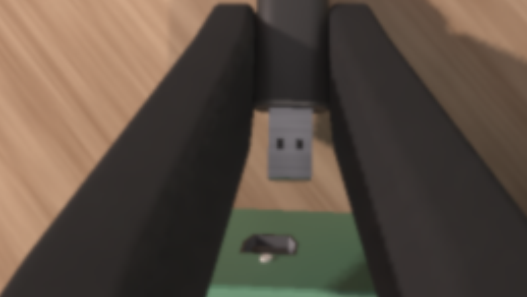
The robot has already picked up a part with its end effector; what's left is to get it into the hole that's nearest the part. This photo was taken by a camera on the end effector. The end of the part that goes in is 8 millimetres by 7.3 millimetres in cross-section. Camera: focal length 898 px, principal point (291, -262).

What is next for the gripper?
Swing the part's tail end 20° to the near side, pivoting on its tip. Twist it 4° clockwise, as seen from its tail end. Shift the part 3.4 mm left and 0.6 mm to the near side. Then push it straight in.
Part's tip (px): (289, 180)
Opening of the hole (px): (270, 244)
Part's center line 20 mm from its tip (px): (291, 65)
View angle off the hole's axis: 71°
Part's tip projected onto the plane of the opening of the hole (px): (288, 243)
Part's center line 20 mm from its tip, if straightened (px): (291, 65)
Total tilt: 20°
